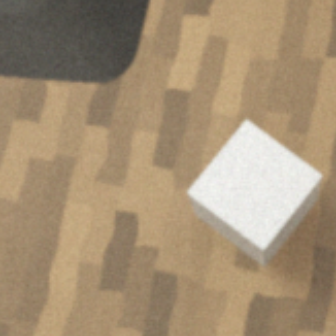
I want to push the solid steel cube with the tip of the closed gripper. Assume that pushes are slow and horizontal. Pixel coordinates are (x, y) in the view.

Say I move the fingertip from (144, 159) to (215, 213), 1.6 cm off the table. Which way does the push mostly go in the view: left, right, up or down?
right

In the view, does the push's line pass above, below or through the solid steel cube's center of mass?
Below it

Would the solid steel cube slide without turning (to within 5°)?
No
